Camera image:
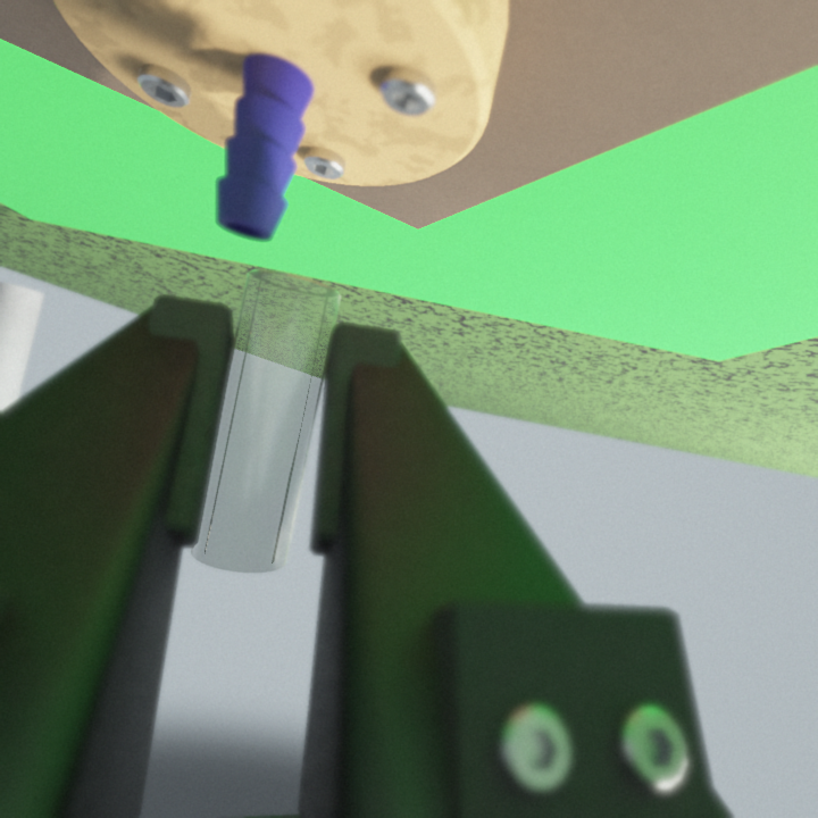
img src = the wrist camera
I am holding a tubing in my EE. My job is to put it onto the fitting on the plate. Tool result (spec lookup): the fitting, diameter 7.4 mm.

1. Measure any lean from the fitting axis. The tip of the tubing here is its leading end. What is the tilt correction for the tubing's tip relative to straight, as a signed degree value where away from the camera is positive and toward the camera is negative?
+2.3°

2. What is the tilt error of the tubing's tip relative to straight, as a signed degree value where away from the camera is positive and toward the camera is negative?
-2.3°

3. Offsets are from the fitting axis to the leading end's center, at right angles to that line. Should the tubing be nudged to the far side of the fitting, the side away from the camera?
No

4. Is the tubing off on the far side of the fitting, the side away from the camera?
Yes
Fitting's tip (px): (244, 230)
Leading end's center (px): (295, 283)
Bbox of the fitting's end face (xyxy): [215, 217, 272, 241]
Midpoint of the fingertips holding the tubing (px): (283, 333)
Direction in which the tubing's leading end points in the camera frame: [0.20, -0.98, 0.00]
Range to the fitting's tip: 6.0 cm
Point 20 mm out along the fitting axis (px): (199, 420)
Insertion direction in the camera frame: [0.21, -0.98, 0.04]
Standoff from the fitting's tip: 2.8 mm
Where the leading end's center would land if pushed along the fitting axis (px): (300, 260)
